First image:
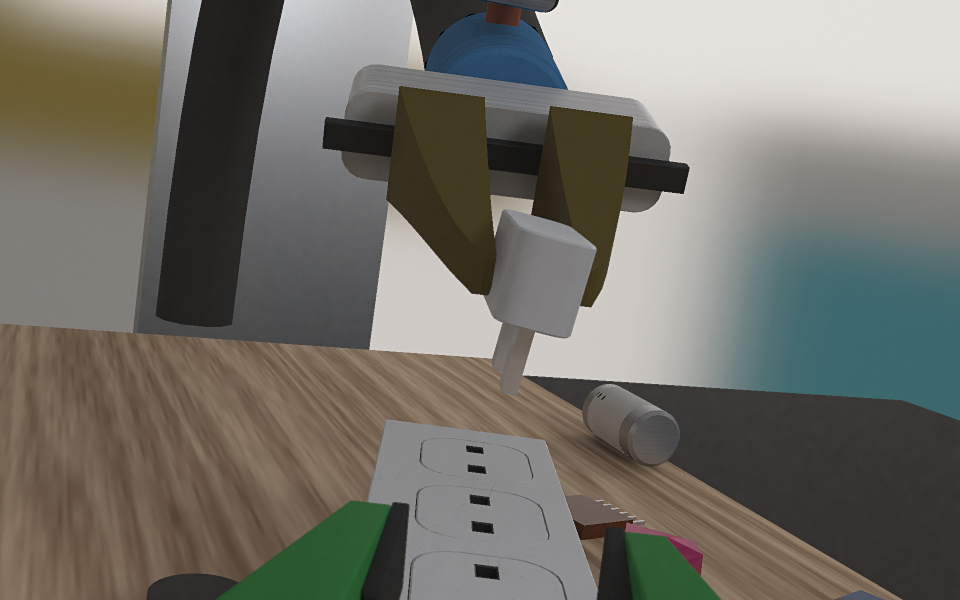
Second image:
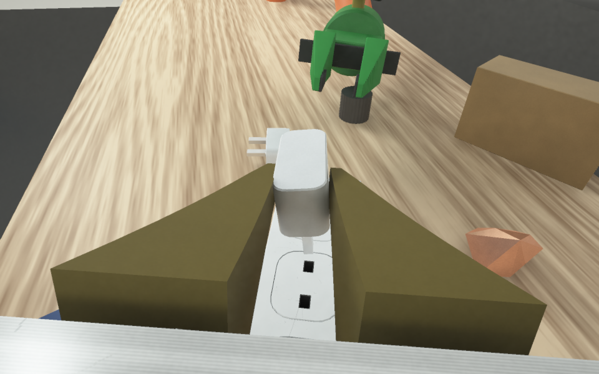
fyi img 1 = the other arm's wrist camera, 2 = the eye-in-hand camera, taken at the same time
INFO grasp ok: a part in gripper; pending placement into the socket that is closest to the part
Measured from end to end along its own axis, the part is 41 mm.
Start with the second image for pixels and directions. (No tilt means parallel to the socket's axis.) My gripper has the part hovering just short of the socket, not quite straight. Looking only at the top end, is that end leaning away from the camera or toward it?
Away from the camera.
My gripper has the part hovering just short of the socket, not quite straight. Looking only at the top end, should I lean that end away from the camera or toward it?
Toward the camera.
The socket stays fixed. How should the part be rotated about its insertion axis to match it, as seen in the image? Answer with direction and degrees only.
clockwise 3 degrees
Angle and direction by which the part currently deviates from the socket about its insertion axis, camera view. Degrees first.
3° counterclockwise
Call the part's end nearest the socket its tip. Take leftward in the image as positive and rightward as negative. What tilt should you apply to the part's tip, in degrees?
7°
